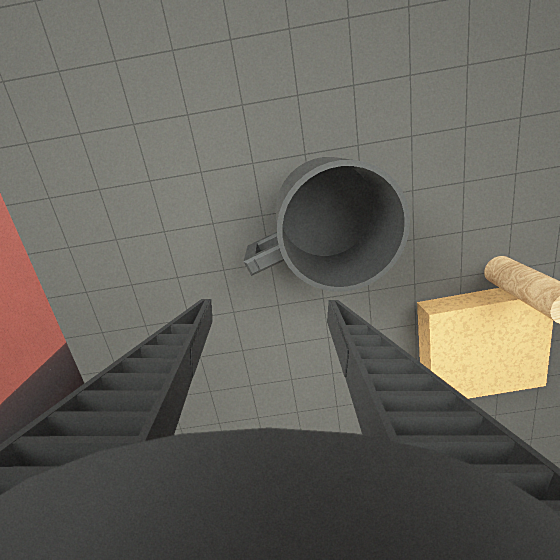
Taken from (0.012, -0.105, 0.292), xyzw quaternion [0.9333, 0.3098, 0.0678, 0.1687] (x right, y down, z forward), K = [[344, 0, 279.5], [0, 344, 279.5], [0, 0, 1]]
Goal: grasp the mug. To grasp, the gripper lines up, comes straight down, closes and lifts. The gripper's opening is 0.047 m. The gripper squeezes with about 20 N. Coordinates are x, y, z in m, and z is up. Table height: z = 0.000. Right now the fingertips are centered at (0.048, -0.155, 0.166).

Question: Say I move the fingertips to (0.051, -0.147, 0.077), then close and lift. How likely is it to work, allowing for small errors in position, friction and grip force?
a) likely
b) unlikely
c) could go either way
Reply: c

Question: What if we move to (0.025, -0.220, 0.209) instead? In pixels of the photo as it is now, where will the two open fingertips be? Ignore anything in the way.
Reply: (19, 477) and (166, 476)

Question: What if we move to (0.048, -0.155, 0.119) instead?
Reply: (226, 271) and (314, 272)

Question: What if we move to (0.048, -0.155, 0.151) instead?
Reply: (217, 295) and (322, 296)

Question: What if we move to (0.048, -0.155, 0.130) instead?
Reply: (223, 279) and (317, 280)
